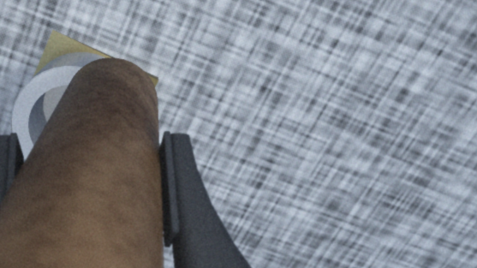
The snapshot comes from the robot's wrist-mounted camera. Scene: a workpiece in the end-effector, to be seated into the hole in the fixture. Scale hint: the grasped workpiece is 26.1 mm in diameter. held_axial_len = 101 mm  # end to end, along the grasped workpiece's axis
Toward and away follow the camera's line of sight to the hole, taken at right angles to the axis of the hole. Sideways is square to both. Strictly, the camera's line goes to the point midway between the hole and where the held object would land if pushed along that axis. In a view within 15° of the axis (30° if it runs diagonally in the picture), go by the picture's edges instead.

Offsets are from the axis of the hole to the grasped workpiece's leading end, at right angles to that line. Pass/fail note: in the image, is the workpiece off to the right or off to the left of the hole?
Off to the right
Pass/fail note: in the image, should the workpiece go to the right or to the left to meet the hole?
To the left
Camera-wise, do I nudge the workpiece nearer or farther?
farther
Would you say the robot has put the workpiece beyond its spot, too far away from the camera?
No
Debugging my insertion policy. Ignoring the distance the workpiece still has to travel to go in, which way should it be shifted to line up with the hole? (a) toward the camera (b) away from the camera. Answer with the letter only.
b
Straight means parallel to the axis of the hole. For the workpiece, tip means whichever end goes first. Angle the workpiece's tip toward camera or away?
away
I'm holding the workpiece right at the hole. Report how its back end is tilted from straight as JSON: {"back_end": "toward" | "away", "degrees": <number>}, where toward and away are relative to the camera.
{"back_end": "away", "degrees": 2}
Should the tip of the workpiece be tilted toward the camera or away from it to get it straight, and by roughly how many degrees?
Away from the camera, 2°
